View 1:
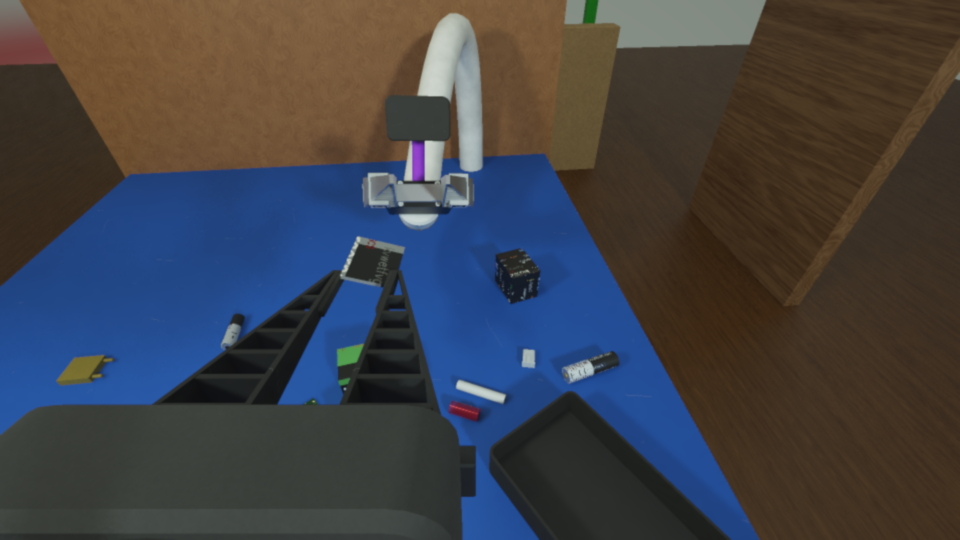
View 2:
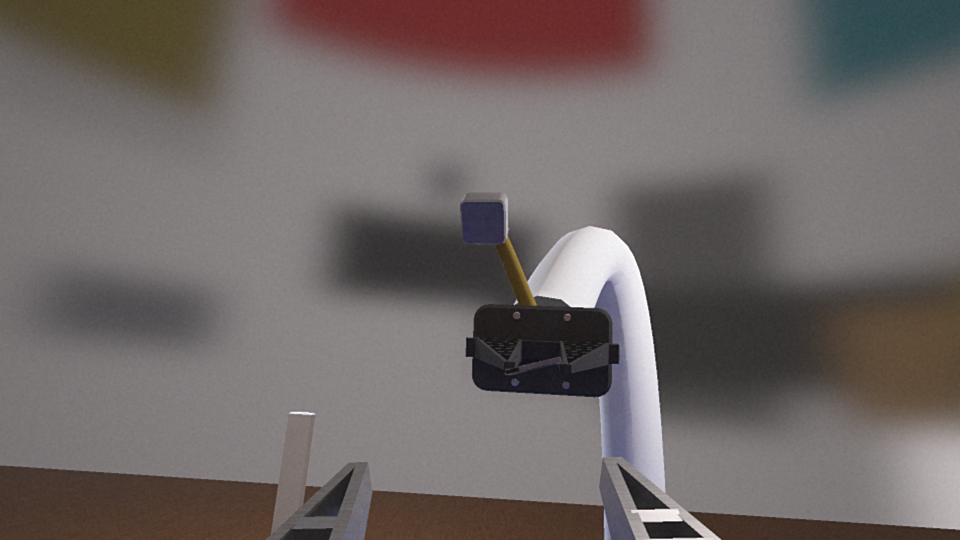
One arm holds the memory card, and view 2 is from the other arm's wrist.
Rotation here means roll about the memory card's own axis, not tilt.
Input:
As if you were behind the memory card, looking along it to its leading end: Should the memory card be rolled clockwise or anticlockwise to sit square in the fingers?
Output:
Anticlockwise

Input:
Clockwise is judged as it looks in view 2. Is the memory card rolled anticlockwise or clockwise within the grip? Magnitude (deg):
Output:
Anticlockwise, 16°

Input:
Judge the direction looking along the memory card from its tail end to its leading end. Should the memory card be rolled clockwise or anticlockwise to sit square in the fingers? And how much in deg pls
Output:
Anticlockwise, 16°

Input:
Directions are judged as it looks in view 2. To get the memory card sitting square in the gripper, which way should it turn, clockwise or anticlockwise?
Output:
Clockwise
